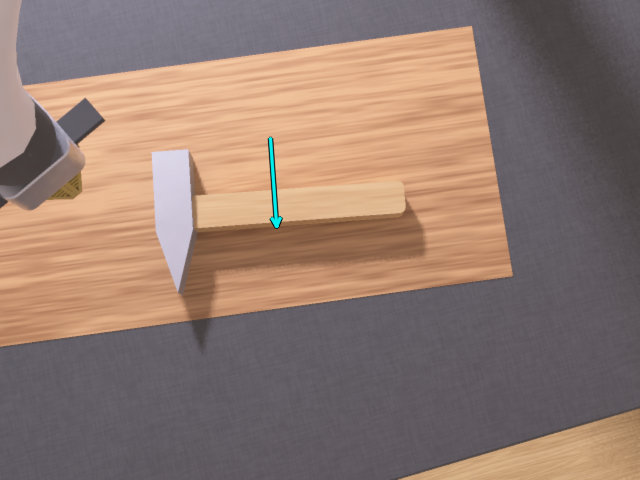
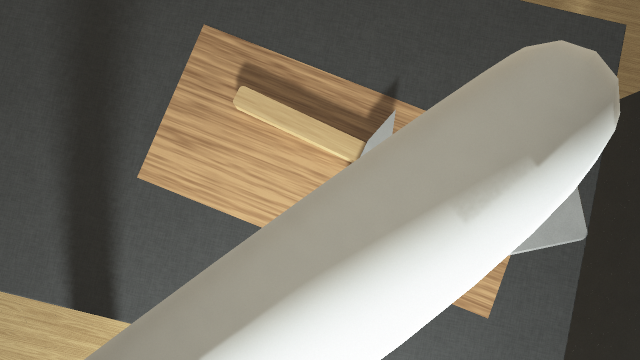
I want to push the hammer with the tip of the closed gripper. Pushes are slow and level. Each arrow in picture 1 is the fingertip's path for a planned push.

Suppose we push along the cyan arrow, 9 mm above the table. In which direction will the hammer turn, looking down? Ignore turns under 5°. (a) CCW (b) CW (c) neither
b
